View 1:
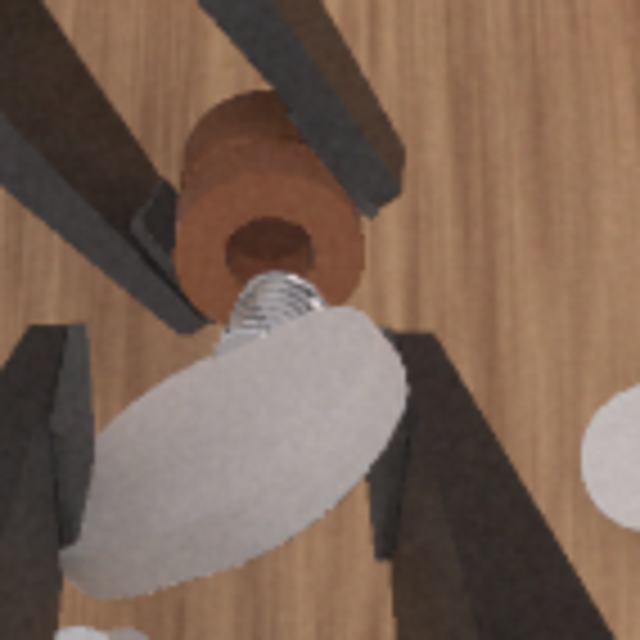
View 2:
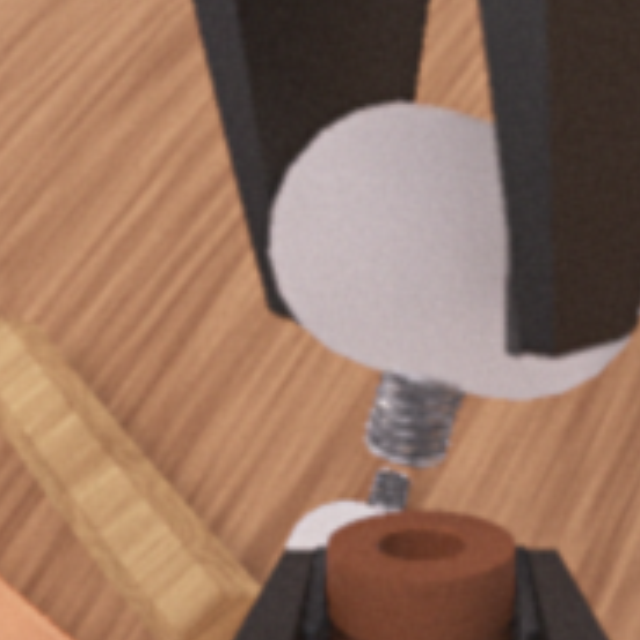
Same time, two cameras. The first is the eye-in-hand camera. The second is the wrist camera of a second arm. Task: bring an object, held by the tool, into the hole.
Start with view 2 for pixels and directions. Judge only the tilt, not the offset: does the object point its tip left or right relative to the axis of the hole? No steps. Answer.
left
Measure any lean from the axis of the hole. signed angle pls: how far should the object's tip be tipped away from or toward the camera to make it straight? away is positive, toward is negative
-10°
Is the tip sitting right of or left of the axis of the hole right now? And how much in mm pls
left, 2.0 mm
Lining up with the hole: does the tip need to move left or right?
right
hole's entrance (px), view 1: (270, 258)
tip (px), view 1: (286, 306)
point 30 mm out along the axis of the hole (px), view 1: (275, 425)
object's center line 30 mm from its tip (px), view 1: (193, 497)
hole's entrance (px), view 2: (420, 542)
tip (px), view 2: (403, 448)
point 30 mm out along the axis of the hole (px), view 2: (420, 290)
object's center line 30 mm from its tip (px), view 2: (477, 201)
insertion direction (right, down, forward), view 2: [0.00, 0.98, 0.18]
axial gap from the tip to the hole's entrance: 11.7 mm
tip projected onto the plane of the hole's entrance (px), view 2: (404, 542)
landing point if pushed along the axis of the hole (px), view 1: (283, 249)
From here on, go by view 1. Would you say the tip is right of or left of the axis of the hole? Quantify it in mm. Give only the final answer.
right, 1.6 mm
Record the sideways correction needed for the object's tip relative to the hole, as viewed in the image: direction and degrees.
Left, 18°
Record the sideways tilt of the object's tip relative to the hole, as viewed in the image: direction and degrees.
Right, 18°
